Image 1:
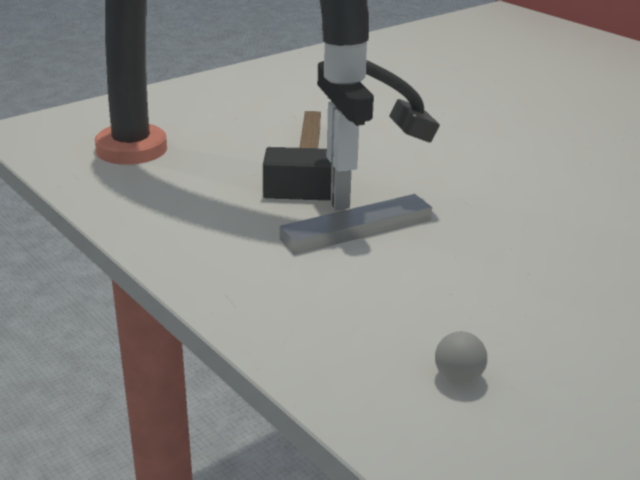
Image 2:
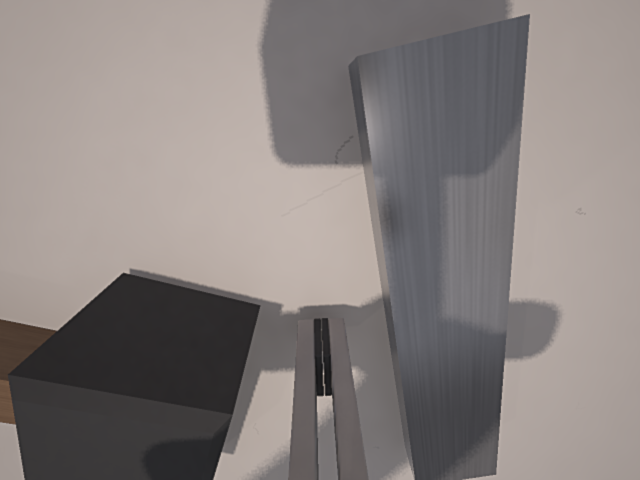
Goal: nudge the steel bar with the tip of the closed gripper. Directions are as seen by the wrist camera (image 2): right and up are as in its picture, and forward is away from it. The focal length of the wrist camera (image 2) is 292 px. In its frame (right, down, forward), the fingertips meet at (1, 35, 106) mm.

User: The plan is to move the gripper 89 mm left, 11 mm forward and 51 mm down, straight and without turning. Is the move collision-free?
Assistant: No

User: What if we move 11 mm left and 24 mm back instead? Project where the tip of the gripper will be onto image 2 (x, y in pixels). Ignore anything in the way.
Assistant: (281, 366)
